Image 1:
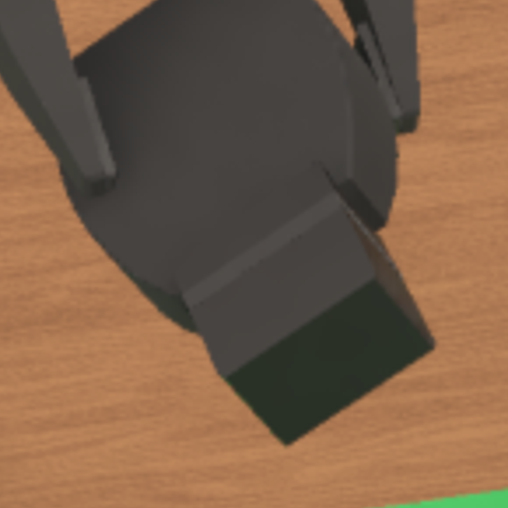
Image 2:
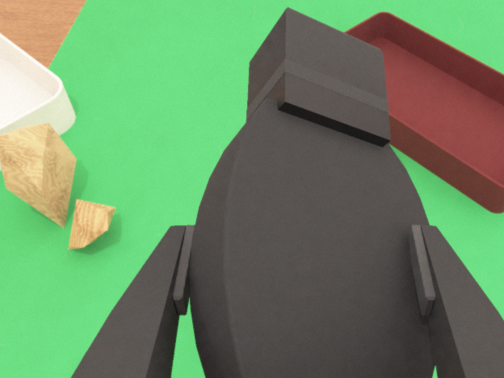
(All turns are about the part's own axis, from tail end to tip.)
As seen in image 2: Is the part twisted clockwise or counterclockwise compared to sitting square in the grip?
Clockwise
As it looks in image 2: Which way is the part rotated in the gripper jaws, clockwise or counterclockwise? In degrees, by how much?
Clockwise, 30°
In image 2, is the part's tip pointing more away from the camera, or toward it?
Away
